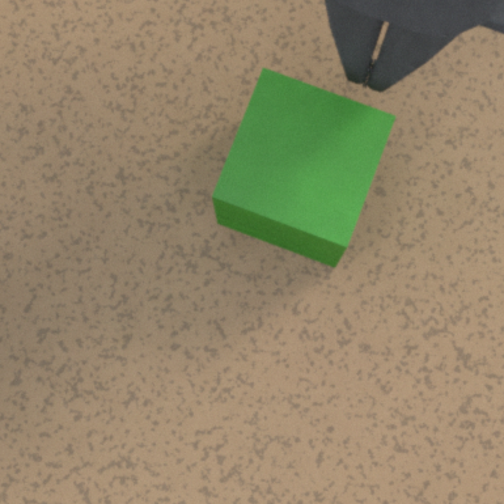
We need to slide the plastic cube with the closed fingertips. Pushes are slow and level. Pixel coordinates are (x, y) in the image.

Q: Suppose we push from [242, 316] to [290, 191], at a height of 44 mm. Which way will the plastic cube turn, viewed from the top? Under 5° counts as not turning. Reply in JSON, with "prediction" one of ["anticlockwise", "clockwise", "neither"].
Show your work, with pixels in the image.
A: In the image, it goes mostly up.
The center of mass is at [301, 173]. Projected to the push's height, it's at [303, 162].
The push's line passes through the center of mass.
Pushing up, through the center of mass, slides it with almost no turn.
Answer: {"prediction": "neither"}
